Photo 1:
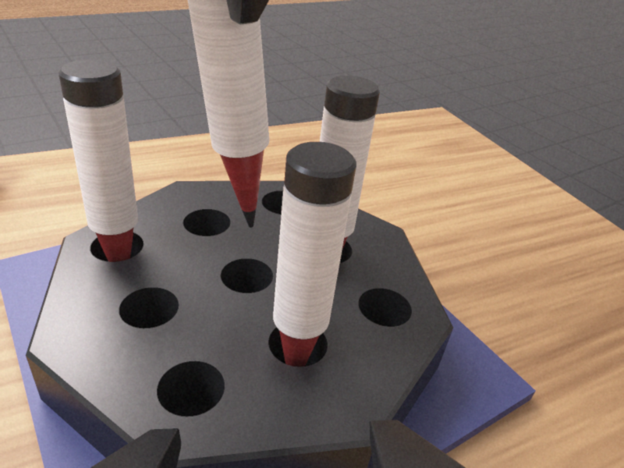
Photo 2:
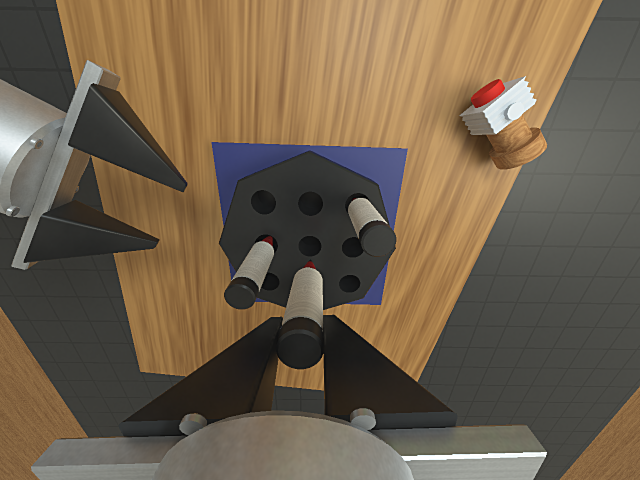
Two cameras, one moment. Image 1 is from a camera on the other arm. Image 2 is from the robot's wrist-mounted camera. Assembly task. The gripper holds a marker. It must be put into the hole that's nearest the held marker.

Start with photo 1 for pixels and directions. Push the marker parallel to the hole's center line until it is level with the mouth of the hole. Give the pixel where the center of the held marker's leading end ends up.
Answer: (249, 271)
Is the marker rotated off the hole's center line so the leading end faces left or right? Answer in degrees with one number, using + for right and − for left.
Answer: 7
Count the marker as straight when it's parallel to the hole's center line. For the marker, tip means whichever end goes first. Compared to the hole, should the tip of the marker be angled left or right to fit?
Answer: Left.
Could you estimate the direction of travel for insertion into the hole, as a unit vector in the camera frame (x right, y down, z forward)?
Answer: [-0.10, 0.79, 0.60]
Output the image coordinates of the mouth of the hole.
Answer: (247, 275)
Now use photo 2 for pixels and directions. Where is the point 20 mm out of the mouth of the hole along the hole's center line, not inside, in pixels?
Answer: (308, 257)
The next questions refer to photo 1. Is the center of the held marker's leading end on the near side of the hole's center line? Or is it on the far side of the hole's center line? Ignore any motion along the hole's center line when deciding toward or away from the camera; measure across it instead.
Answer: Far side
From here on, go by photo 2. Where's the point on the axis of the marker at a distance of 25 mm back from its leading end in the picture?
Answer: (308, 273)
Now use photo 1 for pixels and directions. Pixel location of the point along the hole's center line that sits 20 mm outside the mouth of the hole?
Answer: (248, 234)
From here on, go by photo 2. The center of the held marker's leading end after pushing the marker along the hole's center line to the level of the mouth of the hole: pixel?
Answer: (311, 248)
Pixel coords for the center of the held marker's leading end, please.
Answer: (310, 260)
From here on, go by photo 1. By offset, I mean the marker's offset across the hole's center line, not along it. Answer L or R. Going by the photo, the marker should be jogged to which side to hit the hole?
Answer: L
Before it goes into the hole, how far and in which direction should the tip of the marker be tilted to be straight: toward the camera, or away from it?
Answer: 4° toward the camera
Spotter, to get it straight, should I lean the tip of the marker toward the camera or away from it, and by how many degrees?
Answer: Toward the camera, 4°
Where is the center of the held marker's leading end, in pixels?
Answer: (251, 226)
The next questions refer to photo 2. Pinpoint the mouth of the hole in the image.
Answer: (309, 246)
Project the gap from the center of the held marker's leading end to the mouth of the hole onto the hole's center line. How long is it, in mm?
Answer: 22 mm
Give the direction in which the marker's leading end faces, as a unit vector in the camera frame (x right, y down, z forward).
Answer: [0.01, -0.25, 0.97]
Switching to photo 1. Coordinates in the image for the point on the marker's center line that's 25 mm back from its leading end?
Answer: (244, 169)
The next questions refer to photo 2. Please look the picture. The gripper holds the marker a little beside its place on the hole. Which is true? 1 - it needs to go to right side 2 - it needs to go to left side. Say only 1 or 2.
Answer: 2
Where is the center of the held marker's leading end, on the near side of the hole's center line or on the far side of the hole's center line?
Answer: Far side
